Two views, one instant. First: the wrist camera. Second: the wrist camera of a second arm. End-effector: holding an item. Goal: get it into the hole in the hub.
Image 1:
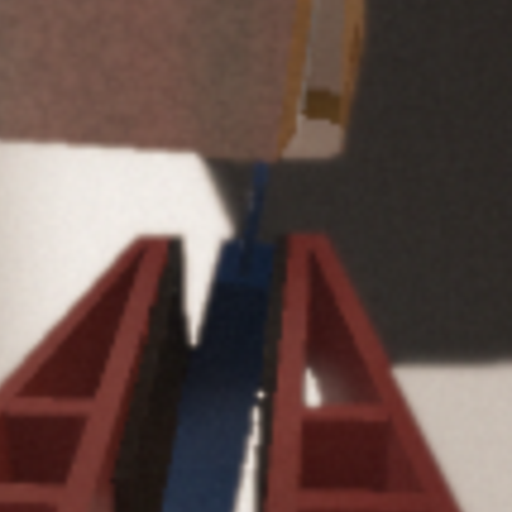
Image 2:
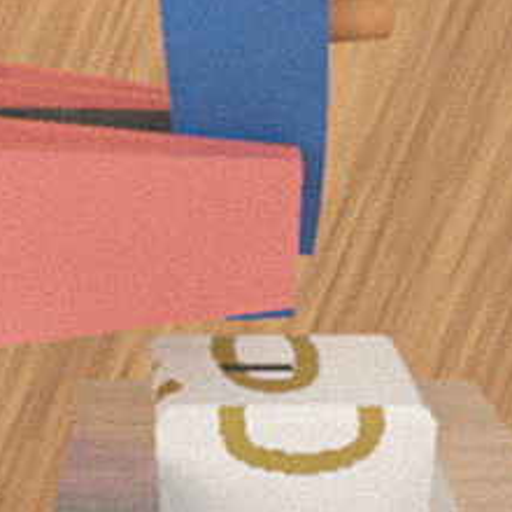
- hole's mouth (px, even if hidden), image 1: (261, 112)
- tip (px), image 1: (262, 171)
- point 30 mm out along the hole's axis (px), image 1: (264, 416)
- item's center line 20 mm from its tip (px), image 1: (222, 380)
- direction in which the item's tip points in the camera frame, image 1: [0.19, -0.90, -0.39]
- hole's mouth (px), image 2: (257, 367)
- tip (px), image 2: (259, 316)
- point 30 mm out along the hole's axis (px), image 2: (270, 54)
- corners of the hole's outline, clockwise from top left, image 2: (220, 364), (292, 364), (294, 371), (222, 371)
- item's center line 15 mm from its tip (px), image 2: (251, 175)
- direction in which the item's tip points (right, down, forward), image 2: [0.11, 0.90, 0.42]
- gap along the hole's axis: 5.3 mm
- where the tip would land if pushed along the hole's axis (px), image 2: (257, 367)
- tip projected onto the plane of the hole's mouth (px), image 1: (261, 112)
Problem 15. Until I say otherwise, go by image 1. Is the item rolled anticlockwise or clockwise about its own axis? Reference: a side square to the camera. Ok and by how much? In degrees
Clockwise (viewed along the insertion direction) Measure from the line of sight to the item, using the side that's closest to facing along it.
Unclear from this view: somewhere between 13° clockwise and 16° anticlockwise. I'd look again from closer, or from another side.
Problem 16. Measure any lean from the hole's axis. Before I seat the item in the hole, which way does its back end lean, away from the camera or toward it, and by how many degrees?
Toward the camera, by 5 degrees.
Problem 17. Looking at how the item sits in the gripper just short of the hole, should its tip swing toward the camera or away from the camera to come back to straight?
Its tip should swing 5° toward the camera.
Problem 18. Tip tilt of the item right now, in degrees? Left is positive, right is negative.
-11°
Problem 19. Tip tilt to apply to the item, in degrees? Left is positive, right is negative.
+11°
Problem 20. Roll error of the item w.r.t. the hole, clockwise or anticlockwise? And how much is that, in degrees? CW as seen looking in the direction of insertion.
4° clockwise
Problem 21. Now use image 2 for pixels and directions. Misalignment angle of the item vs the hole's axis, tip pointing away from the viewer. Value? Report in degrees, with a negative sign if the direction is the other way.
11
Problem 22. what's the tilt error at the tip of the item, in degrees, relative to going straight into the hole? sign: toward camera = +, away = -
-11°
